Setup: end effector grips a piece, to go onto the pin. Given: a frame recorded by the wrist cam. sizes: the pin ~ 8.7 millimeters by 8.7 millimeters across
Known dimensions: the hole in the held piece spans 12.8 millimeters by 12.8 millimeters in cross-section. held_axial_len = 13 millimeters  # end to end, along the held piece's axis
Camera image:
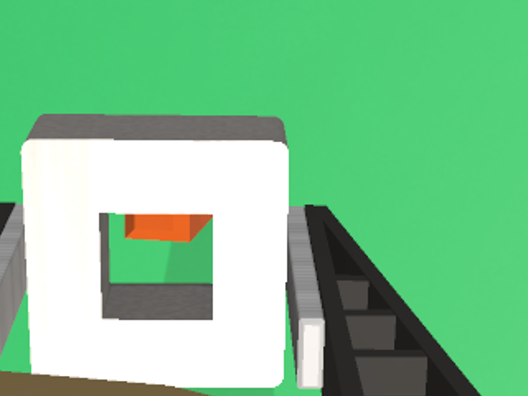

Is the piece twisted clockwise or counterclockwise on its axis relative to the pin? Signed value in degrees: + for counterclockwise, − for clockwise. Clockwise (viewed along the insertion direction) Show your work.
Across its leading end, its midline runs from [40, 232] to [282, 234]
Matched to the pin, that would run from [40, 232] to [282, 234]
So it's rolled about 0°
Answer: 0

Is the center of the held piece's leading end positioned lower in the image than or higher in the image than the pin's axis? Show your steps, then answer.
Leading end at [161, 233], pin at [154, 210]
Gap along the axis ≈ 8.7 mm
Pushed straight on, it lands at [176, 218]
Its miss has a component of 7.6 px down in the image
Scale that way ≈ 7.64 px/mm
Offset = 7.6 / 7.64 = 1.0 mm
Answer: Lower

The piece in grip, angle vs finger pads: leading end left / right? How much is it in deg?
0 degrees

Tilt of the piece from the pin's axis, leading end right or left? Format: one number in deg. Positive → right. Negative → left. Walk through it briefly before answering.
Leading end at [161, 233]
10 mm back along its center line: [157, 259]
If it were straight, that would be at [141, 252]
The difference has a component of 15.3 px right
At about 8.4 px/mm, that's 15.3 / 8.4 = 1.8 mm
Its tail end leans asin(1.8 / 10) = 10° that way, so its leading end points left
Answer: -10

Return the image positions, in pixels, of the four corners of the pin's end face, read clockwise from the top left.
[134, 189], [173, 191], [173, 230], [134, 228]

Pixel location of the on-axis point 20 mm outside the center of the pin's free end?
[114, 245]

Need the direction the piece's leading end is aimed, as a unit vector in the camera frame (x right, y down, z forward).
[-0.02, -0.37, 0.93]

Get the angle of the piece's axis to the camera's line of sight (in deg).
18 degrees

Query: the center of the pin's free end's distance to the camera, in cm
18.5 cm

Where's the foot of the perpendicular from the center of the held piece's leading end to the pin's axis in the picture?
[137, 224]
